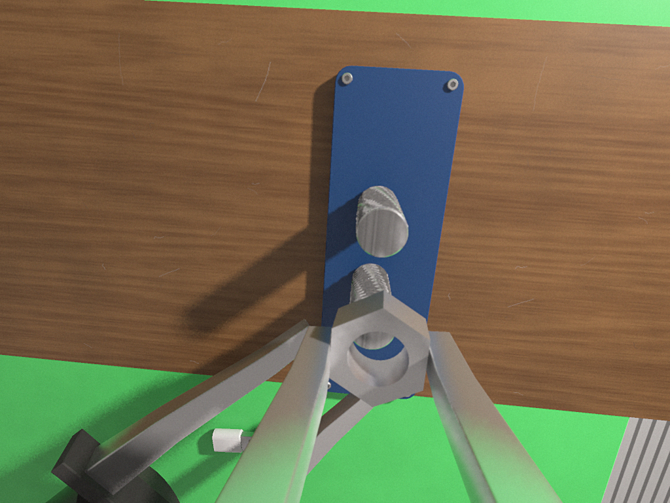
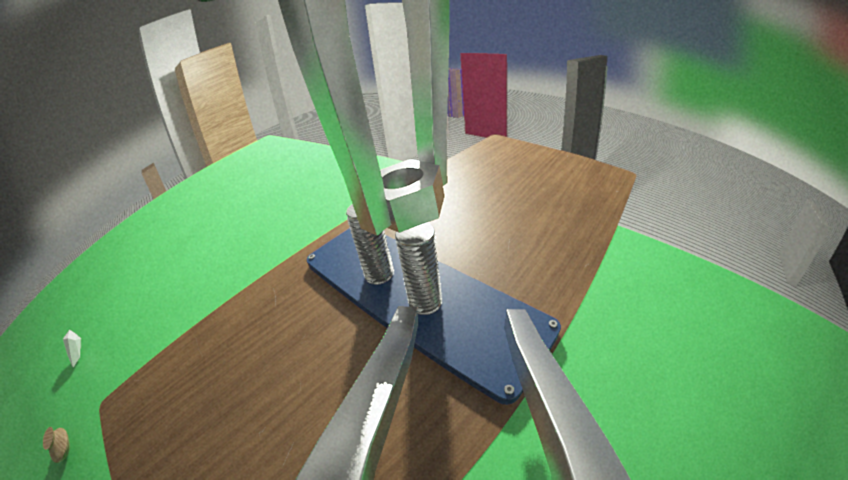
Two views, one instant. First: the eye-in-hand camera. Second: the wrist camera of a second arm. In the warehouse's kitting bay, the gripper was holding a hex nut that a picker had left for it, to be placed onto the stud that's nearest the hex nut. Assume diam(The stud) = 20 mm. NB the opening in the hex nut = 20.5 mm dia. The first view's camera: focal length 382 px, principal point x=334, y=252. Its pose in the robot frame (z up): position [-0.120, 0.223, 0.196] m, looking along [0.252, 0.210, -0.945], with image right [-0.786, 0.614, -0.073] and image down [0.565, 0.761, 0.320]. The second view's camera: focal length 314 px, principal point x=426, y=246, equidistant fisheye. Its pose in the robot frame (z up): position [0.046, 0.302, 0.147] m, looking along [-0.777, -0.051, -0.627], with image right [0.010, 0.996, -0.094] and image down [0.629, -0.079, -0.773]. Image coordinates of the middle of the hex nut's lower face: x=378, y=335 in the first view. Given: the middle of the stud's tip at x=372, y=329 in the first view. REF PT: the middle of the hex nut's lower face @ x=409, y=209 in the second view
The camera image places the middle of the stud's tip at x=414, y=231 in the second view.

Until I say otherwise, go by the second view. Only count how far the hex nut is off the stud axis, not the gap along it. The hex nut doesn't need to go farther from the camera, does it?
No, it doesn't.
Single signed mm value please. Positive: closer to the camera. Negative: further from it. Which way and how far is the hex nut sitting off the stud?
-4.1
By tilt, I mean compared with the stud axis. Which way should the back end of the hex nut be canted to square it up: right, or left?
It should be canted right.
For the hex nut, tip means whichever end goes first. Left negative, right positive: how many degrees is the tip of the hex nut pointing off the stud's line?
5.3°
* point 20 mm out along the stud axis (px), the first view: x=373, y=358
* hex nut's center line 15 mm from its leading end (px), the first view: x=377, y=356
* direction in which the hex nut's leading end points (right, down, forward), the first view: [0.14, -0.25, 0.96]
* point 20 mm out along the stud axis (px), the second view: x=409, y=195
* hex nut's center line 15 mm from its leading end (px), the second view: x=401, y=181
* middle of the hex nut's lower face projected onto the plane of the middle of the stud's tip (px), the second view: x=411, y=227
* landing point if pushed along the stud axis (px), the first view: x=377, y=322
